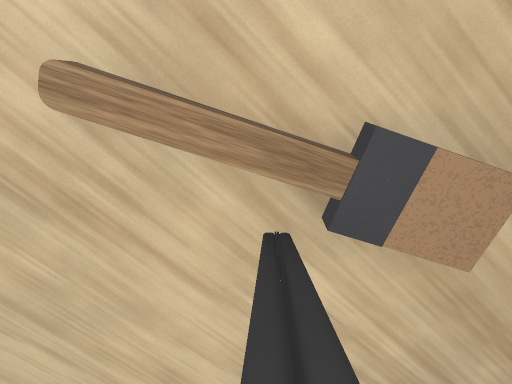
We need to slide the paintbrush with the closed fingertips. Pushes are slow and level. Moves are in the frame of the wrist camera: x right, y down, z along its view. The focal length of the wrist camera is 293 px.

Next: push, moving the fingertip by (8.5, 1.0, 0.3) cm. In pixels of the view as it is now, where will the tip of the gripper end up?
(455, 262)

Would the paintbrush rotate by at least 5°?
No.

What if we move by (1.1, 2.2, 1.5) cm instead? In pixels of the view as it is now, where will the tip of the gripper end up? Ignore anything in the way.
(295, 279)

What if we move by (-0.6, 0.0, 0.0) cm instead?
(262, 241)

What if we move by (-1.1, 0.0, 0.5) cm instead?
(251, 239)
